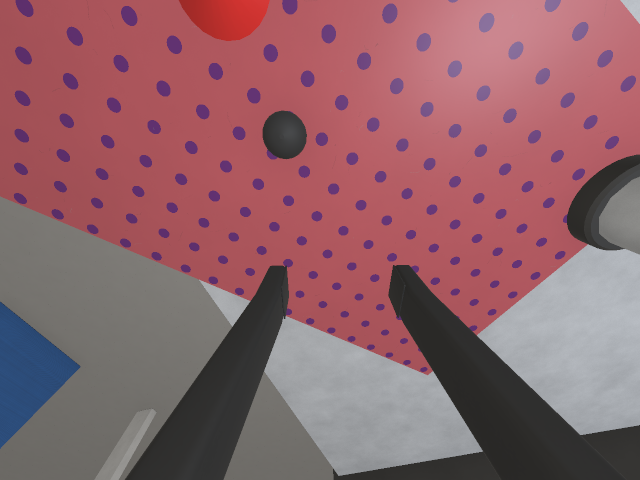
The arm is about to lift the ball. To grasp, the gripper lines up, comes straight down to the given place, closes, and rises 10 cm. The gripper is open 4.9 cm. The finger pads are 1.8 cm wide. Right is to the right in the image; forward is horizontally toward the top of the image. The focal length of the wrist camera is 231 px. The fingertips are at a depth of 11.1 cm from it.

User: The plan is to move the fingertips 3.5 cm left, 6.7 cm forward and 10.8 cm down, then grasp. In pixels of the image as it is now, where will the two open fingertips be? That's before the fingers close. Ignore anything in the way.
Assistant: [253, 125] and [317, 125]

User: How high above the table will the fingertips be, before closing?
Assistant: 2.0 cm

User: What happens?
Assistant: It's held firmly, and lifts cleanly.
